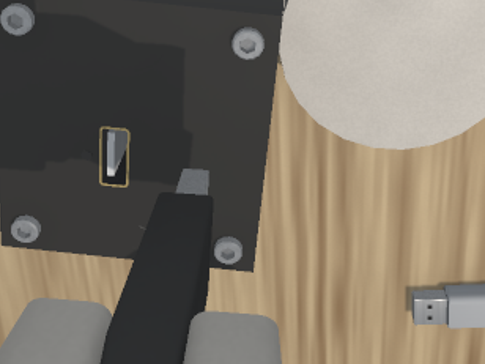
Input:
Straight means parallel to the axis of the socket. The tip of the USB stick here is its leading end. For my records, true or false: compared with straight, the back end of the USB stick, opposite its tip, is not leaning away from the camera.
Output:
True

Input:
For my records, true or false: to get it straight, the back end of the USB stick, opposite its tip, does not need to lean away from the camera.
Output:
False

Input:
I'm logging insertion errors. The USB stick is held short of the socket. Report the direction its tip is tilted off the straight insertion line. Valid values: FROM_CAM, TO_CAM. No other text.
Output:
FROM_CAM

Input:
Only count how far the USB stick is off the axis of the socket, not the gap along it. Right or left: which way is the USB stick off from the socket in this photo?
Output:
It's off to the right.

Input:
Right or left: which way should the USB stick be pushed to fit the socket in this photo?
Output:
It should be pushed to the left.

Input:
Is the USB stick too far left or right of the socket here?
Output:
right
